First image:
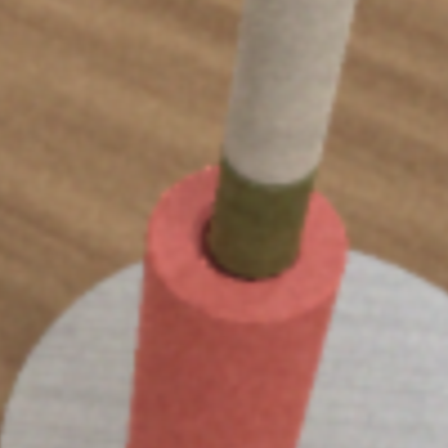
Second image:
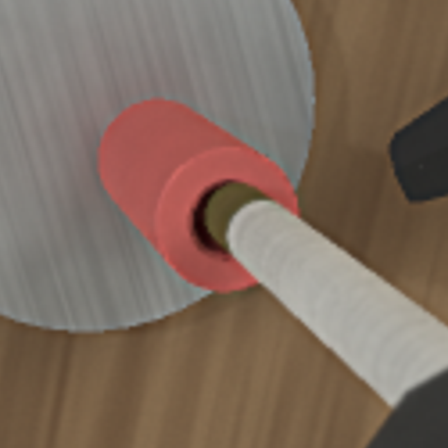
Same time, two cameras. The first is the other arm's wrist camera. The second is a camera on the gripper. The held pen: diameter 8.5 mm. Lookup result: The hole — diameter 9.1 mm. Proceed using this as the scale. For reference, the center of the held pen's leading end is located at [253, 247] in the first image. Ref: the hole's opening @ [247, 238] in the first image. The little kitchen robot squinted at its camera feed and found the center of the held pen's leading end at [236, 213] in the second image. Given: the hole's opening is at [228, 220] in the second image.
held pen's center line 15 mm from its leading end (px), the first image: [272, 142]
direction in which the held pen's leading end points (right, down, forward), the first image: [0.02, 0.60, 0.80]
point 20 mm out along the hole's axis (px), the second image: [264, 251]
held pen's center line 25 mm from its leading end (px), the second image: [283, 253]
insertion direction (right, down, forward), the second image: [-0.38, -0.30, 0.88]
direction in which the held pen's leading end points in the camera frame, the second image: [-0.38, -0.30, 0.88]
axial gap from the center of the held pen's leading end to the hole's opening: 0 mm
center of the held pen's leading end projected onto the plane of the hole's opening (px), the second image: [236, 213]
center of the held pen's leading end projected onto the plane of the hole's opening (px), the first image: [252, 248]
